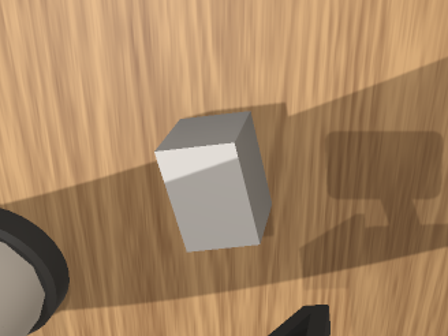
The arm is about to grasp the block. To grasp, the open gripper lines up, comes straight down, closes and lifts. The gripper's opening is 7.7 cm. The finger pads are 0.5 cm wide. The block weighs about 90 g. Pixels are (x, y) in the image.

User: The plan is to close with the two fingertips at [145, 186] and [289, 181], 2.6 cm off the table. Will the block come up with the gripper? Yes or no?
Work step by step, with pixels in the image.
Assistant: Way in: clear.
The fingers overlap it by 1.7 cm from their tips.
Width at the pads: 4.0 cm
Once gripped, the pads press on it about 5° from head-on.
Weight: about 90 g
Center of mass: [219, 180], 0.2 cm horizontally from the middle of where it's gripped
The pads can hold that.
Answer: Yes
